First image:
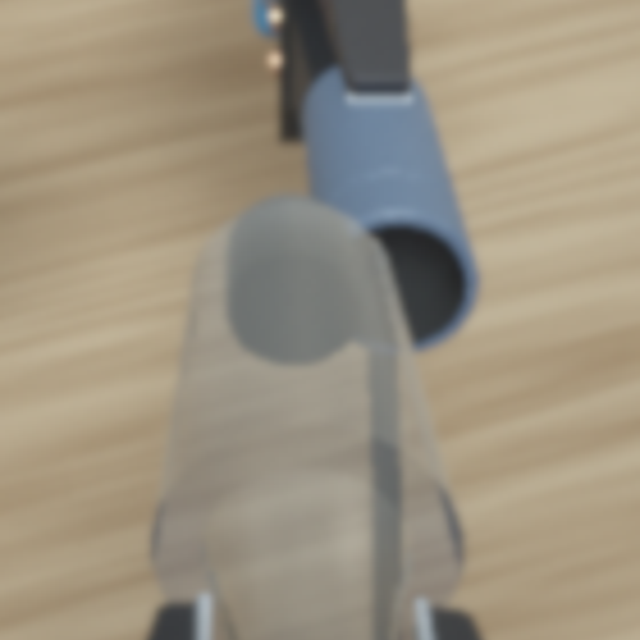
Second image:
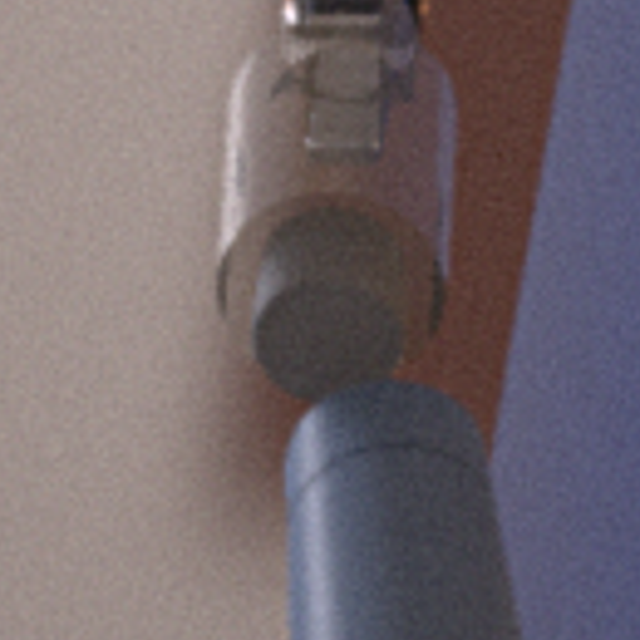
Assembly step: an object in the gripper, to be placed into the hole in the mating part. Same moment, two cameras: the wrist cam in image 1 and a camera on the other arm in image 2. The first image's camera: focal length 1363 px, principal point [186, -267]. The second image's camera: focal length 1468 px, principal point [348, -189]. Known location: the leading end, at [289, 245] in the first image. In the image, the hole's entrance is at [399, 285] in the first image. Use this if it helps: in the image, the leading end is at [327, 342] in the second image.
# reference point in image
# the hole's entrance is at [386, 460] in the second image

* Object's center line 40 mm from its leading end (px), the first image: [310, 613]
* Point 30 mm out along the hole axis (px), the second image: [362, 241]
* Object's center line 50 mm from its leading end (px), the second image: [346, 49]

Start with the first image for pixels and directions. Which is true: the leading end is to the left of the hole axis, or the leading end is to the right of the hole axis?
Left
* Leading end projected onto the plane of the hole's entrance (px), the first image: [289, 242]

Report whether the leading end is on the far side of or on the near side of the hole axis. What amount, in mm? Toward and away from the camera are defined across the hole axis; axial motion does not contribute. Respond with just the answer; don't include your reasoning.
Near side, 6 mm

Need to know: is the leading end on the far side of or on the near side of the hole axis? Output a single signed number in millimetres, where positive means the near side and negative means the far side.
+6

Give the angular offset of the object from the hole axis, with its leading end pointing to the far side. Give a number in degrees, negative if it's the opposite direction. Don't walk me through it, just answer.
-4.7

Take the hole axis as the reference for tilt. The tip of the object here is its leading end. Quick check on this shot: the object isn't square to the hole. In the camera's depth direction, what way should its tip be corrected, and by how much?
Away from the camera, 4.7°
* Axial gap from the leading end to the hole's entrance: 1 mm
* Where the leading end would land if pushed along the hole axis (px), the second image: [327, 347]
